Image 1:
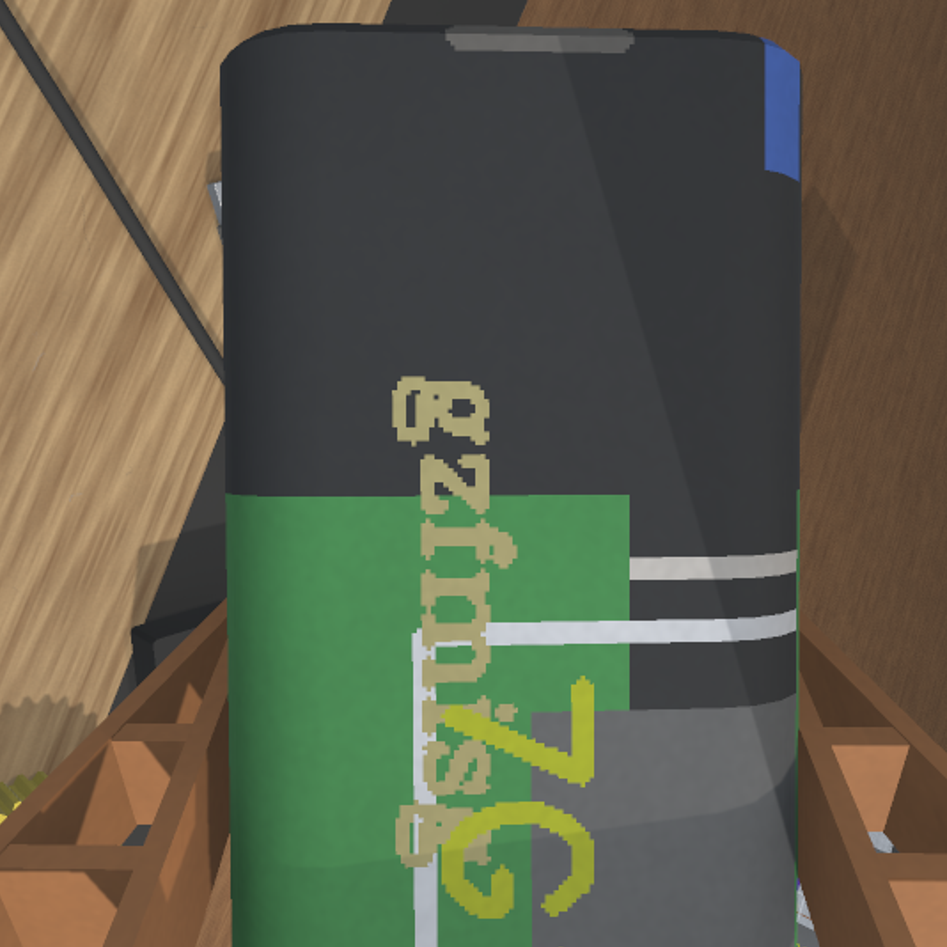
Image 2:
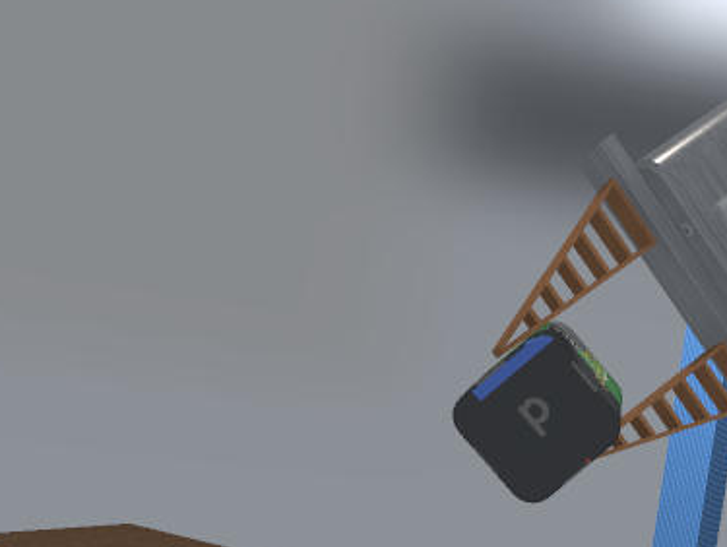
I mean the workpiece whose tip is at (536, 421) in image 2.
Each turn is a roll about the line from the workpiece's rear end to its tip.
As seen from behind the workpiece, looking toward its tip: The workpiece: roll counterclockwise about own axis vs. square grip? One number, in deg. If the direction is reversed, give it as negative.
-5
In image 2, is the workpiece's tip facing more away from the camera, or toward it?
Toward
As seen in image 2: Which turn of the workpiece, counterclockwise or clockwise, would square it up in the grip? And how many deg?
5° clockwise
